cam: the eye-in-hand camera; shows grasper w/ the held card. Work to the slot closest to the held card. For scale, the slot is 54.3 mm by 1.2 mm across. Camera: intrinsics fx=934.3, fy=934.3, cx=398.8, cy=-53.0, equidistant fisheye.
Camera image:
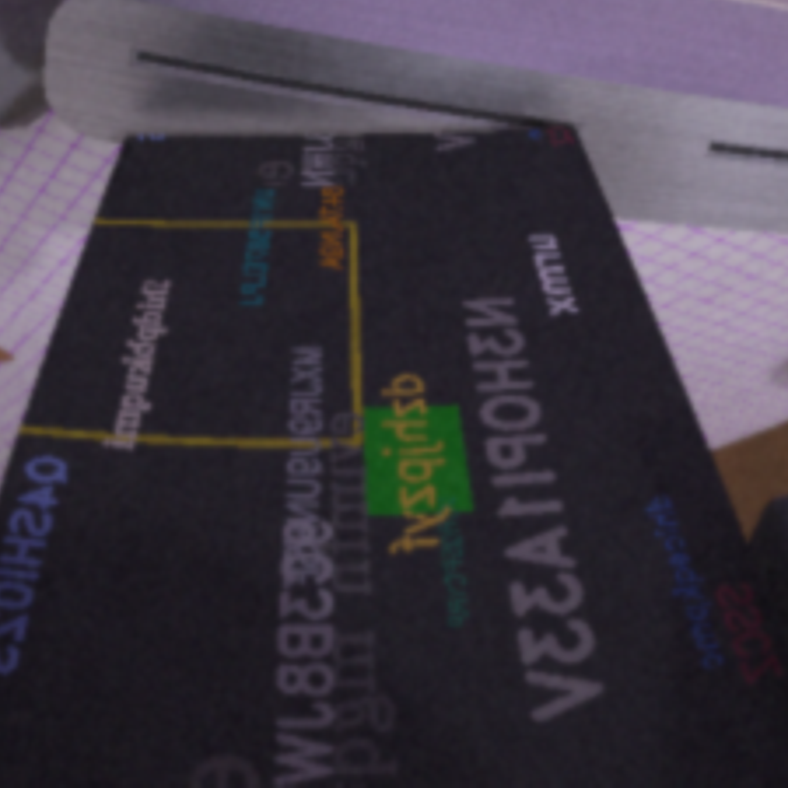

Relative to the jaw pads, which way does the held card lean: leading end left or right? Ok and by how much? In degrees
0.2° right
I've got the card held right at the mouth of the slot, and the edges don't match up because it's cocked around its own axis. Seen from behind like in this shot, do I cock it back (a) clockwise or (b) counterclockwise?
a
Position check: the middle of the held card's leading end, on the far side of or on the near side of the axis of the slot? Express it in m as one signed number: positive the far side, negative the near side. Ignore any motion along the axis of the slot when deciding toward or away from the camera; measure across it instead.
+0.0037
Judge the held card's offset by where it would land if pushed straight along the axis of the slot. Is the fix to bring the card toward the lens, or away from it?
Toward the lens, 3.7 mm.
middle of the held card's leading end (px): (350,136)
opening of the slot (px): (360,98)
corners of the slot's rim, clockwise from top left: (144,55), (568,126), (565,134), (143,64)
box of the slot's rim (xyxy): [143, 55, 568, 134]
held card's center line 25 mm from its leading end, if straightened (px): (354,270)
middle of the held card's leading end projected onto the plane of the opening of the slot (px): (350,125)
